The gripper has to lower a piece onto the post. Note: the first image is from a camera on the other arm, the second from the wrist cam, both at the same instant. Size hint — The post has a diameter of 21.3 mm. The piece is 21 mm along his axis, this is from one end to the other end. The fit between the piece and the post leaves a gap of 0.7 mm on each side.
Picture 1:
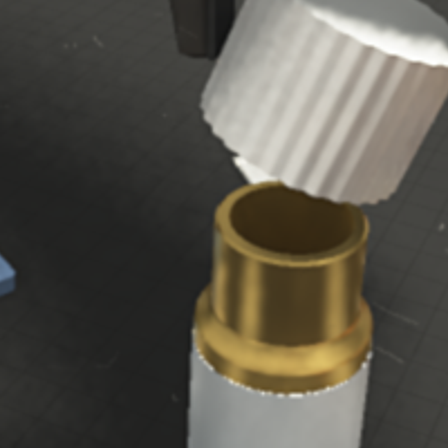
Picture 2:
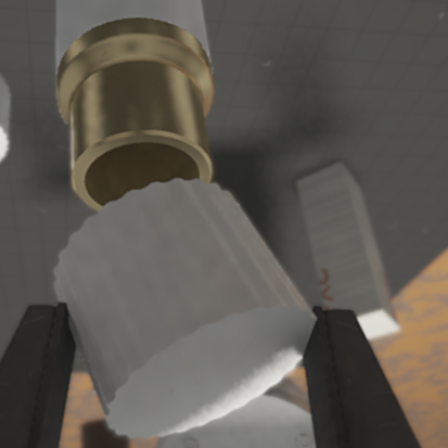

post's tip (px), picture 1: (291, 218)
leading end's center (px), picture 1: (299, 139)
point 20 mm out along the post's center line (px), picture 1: (302, 89)
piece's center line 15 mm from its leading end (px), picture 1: (347, 43)
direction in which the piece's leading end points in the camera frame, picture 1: [-0.40, 0.84, 0.37]
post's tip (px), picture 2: (142, 181)
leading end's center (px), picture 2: (150, 256)
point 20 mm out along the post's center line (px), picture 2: (151, 300)
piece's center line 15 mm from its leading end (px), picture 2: (195, 341)
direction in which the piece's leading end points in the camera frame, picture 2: [-0.38, -0.75, 0.54]
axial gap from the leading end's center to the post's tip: 13 mm
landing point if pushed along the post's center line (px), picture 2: (144, 183)
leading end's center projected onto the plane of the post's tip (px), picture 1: (293, 220)
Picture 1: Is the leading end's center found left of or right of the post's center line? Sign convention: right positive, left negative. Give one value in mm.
0
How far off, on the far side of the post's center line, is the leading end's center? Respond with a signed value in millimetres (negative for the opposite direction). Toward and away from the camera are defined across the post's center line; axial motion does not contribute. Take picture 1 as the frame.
-1
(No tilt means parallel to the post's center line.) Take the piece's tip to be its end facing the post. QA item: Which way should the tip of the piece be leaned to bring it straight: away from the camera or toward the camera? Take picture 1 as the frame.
The tip should be leaned 4° away from the camera.
